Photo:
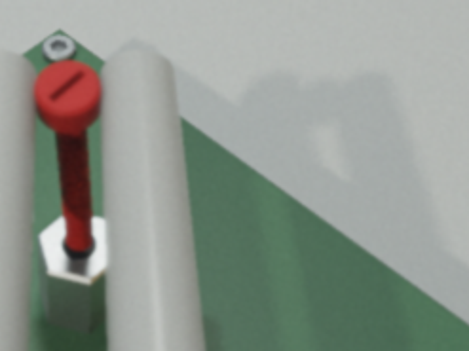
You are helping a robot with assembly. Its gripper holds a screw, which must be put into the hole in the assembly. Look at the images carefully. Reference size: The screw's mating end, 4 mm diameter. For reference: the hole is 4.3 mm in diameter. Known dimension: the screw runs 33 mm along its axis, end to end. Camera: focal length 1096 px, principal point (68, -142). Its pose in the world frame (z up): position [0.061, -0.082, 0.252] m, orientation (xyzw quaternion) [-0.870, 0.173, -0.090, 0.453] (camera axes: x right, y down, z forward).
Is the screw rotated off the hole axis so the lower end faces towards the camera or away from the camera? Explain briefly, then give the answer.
Lower end at (79, 237)
30 mm back along its center line: (68, 102)
If it were straight, that would be at (81, 78)
The difference has a component of 22.7 px towards the camera
At about 6.46 px/mm, that's 22.7 / 6.46 = 3.5 mm
Its tail end leans asin(3.5 / 30) = 7° that way, so its lower end points away from the camera
So: away

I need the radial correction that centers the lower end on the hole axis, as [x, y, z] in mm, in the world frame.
[-0.1, 0.0, 0.0]

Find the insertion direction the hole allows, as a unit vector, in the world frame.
[0.00, 0.00, -1.00]

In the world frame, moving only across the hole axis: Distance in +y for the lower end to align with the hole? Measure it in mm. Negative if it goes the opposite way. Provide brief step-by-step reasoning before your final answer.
Move right ≈ -0.1 mm, along [0.92, -0.40, 0.00]
Move away from the camera ≈ 0.0 mm, along [0.40, 0.92, 0.00]
y: -0.1 × -0.4 + 0.0 × 0.92 = 0.0 mm
So: 0.0

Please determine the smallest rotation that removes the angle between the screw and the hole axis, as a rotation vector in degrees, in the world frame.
[-5, 5, 0]
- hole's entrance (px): (79, 244)
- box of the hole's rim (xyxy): [63, 230, 94, 258]
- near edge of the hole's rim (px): (78, 258)
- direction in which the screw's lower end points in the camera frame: [0.05, 0.75, 0.66]
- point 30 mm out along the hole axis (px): (80, 87)
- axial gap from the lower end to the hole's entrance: 1.5 mm
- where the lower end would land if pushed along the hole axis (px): (79, 244)
